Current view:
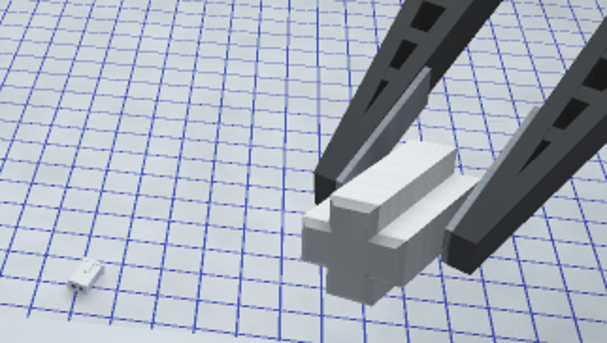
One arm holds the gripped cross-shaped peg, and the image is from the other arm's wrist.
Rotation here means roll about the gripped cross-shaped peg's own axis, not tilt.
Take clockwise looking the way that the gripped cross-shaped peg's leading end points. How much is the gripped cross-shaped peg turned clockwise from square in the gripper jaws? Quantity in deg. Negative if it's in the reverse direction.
13
